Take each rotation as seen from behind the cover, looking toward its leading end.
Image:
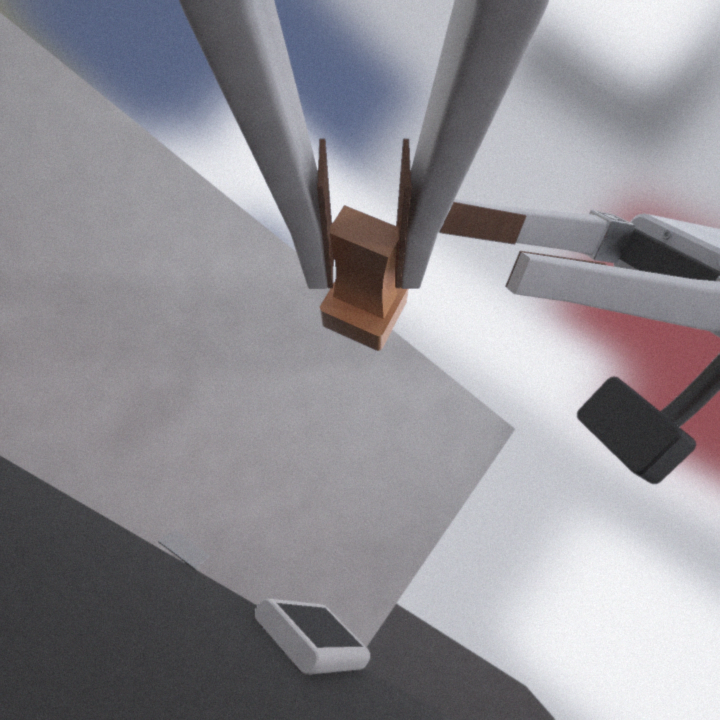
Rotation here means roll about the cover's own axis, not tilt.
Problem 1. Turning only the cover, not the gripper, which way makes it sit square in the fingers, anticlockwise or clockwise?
Anticlockwise
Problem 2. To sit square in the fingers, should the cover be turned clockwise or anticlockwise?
Anticlockwise
